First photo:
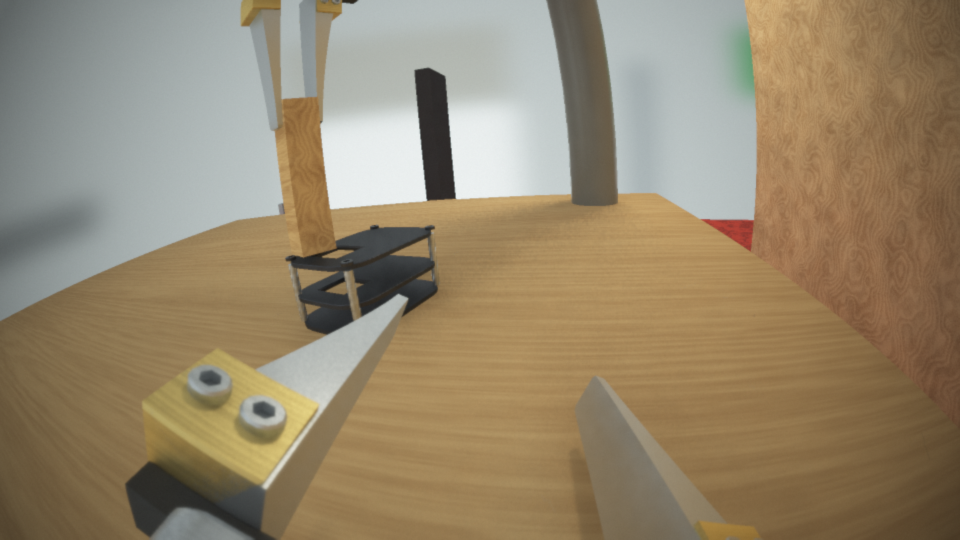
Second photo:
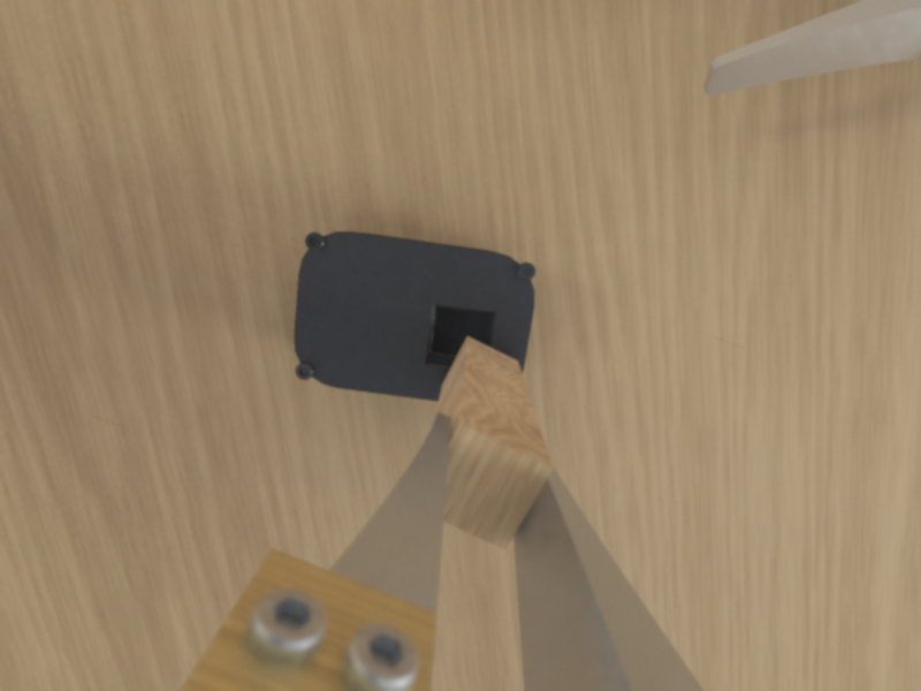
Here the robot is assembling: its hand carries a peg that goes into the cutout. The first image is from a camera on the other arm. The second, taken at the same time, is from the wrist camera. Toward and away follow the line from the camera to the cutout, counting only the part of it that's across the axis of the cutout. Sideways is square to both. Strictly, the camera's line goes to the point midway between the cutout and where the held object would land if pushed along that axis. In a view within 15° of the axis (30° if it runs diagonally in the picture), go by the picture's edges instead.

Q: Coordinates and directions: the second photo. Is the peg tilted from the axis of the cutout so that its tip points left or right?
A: right

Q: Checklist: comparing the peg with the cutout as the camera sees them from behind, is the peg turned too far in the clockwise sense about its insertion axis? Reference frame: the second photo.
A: Yes

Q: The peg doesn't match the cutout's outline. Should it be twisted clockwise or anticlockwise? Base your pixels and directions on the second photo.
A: anticlockwise

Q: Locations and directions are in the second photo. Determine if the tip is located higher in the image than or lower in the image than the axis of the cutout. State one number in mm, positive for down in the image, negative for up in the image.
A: 13

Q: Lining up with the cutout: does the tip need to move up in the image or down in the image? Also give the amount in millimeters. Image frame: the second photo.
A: up, 13 mm

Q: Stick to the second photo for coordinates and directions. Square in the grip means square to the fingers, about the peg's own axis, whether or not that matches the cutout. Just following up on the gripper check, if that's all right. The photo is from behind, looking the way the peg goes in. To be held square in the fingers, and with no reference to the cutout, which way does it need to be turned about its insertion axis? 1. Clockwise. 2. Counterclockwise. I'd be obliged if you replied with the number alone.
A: 2

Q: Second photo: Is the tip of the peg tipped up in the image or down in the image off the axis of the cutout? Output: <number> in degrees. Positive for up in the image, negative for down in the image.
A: 1

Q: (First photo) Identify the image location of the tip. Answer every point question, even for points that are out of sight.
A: x=313, y=251

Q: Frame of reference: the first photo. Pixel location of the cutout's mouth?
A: x=337, y=251

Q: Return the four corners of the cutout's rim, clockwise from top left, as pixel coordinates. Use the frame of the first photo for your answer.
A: x=312, y=255, x=338, y=245, x=363, y=246, x=336, y=257

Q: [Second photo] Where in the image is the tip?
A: x=479, y=372

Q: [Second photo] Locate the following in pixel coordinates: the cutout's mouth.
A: x=460, y=339

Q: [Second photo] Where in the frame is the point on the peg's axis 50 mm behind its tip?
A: x=481, y=420

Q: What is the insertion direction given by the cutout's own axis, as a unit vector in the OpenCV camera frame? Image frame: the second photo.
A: [-0.01, -0.20, 0.98]

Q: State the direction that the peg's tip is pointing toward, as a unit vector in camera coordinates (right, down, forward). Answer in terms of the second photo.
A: [0.03, -0.22, 0.98]

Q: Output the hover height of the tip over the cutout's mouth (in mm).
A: 2 mm

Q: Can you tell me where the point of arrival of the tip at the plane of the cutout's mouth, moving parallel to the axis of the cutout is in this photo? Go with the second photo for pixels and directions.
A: x=479, y=371

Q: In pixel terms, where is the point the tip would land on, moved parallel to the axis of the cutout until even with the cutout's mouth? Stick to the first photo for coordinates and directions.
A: x=314, y=254

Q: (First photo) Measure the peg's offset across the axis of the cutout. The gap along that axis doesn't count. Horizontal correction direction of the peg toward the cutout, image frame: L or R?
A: R

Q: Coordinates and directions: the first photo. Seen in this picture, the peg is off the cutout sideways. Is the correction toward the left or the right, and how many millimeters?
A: Toward the right, 14 mm
